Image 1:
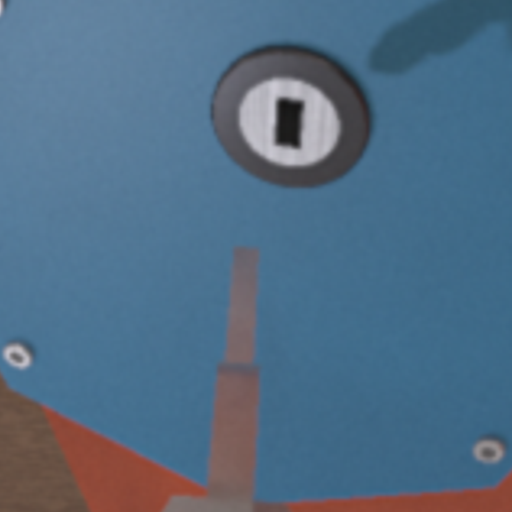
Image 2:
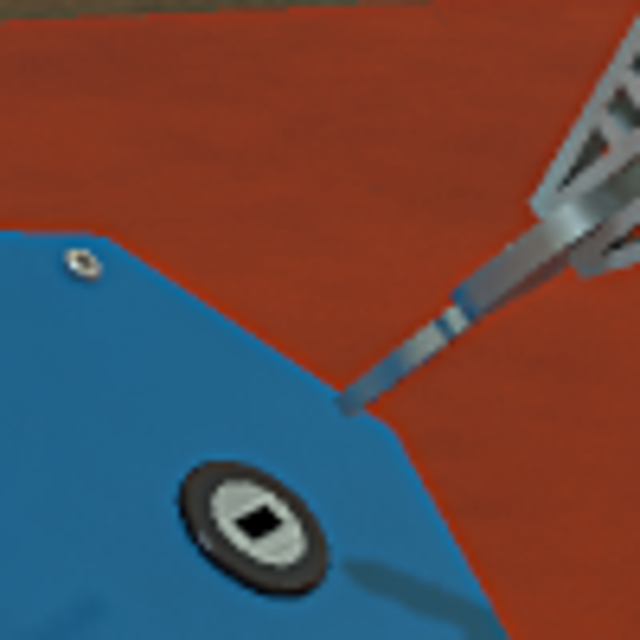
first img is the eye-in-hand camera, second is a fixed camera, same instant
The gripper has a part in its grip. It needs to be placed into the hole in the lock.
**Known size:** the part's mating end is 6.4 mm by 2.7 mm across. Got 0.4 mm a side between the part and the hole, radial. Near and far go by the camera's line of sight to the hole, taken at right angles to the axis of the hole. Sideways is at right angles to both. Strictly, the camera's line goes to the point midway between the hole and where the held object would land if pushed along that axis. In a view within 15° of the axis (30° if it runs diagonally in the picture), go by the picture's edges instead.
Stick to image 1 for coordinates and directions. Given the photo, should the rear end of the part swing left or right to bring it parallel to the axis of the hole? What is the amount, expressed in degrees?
left, 11°

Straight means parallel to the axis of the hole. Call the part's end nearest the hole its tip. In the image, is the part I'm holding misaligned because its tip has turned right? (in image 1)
No

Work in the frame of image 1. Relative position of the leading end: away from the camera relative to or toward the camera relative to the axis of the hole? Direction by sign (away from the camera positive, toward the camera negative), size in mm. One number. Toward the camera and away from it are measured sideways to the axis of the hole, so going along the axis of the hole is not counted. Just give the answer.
3

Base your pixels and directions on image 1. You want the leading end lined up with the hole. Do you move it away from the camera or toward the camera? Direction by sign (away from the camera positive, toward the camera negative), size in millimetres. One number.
-3
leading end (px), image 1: (246, 253)
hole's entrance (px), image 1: (288, 123)
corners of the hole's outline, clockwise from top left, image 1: (276, 95), (304, 100), (300, 149), (273, 145)
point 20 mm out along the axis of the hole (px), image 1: (253, 216)
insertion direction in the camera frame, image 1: [0.29, -0.62, 0.73]
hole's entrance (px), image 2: (258, 523)
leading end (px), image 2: (343, 407)
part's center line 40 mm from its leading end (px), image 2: (581, 224)
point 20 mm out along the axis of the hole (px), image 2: (348, 413)
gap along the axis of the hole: 22 mm
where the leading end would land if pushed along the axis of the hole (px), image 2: (242, 531)
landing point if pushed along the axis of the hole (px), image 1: (286, 145)

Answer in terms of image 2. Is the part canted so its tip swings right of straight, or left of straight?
Left

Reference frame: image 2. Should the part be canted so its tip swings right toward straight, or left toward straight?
Right
